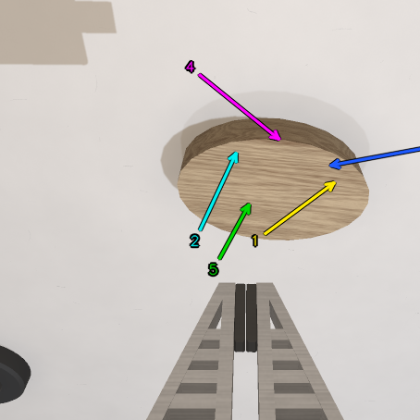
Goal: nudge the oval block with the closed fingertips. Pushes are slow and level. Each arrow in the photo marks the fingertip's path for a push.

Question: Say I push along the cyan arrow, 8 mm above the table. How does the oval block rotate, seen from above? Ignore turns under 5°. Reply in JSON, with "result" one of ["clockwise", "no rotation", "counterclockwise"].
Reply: {"result": "clockwise"}
